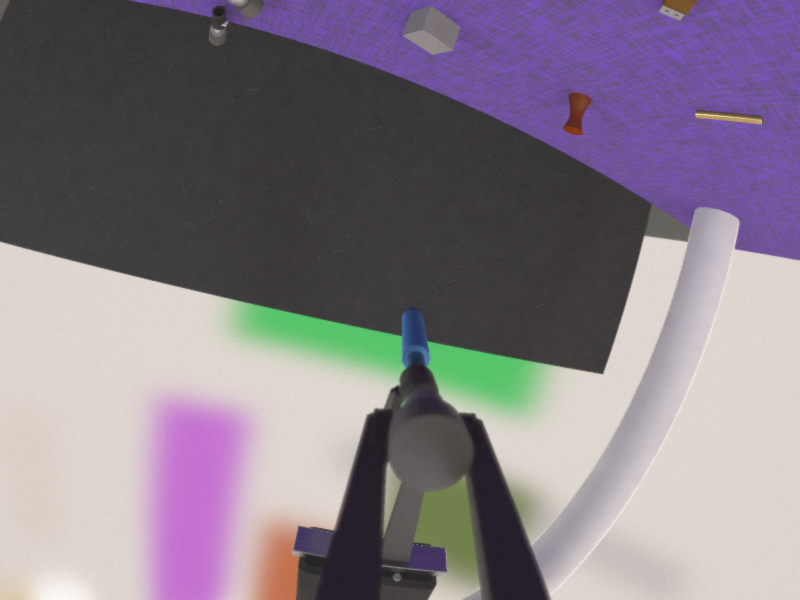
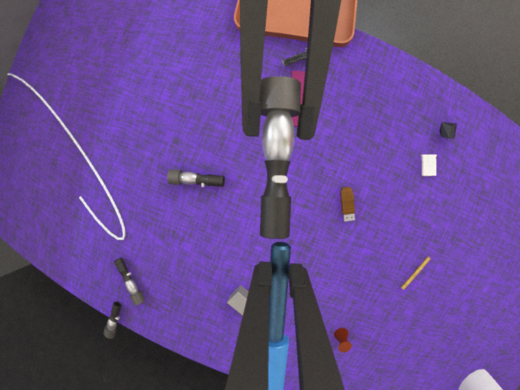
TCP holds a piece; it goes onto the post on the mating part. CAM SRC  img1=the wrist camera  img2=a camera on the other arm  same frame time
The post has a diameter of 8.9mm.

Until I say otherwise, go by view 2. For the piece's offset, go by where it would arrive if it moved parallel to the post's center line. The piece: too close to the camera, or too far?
Too far
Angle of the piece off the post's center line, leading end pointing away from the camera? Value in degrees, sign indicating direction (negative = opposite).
-7
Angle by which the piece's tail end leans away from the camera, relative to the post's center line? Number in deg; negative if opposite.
7
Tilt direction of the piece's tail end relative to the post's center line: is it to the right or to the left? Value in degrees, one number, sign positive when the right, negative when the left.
-1
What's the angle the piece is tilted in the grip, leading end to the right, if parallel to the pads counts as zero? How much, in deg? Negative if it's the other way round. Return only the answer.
0
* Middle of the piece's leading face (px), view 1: [416, 381]
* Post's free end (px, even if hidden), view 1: [419, 398]
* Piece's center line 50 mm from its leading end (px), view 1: [425, 423]
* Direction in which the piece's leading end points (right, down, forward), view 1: [-0.03, -0.05, 1.00]
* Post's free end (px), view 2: [281, 244]
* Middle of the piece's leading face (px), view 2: [274, 235]
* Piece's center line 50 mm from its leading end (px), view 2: [278, 129]
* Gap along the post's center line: 1.3 mm
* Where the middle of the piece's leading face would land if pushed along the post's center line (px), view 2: [274, 238]
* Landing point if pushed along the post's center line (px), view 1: [416, 380]
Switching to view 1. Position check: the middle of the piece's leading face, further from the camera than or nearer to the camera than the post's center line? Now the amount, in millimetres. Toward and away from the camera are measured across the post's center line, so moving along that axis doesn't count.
Nearer, 8.2 mm
